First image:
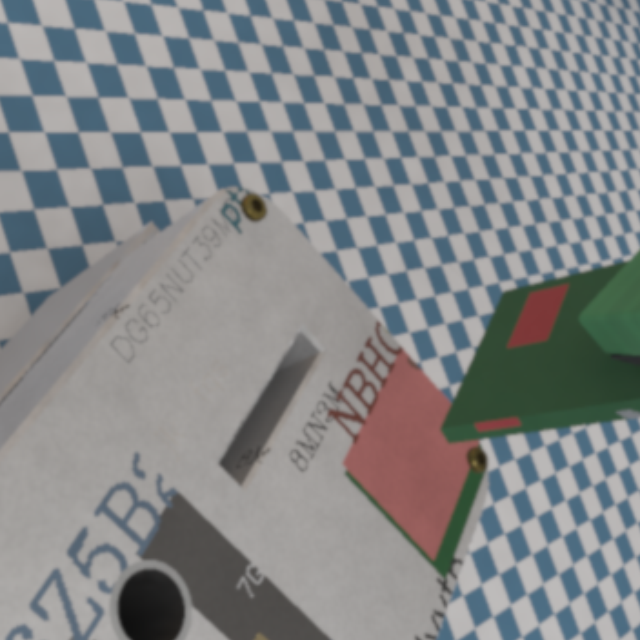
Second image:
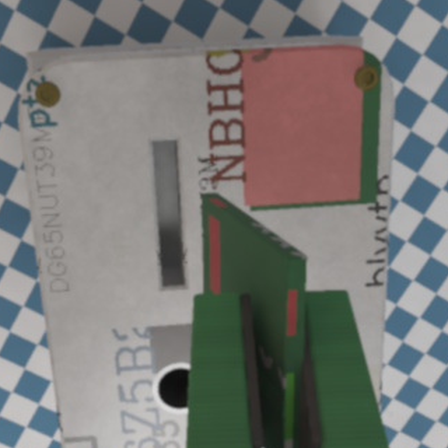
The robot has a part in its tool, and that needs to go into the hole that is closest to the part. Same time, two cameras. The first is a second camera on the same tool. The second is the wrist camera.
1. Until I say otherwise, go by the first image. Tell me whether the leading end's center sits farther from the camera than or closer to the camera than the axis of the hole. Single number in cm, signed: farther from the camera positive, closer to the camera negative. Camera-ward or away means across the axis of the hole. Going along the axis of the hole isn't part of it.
0.06
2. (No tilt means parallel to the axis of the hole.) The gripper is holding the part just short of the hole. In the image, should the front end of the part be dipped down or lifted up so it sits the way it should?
down
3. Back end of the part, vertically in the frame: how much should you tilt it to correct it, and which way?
9°, up
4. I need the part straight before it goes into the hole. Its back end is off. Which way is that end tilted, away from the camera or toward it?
Away from the camera.
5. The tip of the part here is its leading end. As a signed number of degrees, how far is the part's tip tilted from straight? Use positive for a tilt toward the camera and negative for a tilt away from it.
+5°
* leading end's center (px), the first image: (476, 362)
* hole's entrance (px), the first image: (275, 402)
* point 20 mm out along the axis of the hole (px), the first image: (385, 355)
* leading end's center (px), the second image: (209, 278)
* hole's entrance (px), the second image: (169, 216)
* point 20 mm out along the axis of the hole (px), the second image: (174, 247)
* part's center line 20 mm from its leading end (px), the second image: (256, 330)
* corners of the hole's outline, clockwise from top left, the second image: (151, 141), (177, 140), (185, 286), (162, 288)
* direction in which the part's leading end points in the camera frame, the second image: [-0.26, -0.35, 0.90]
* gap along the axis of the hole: 3.09 cm
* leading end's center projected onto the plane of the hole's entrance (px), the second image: (194, 224)
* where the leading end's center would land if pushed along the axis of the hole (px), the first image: (291, 433)
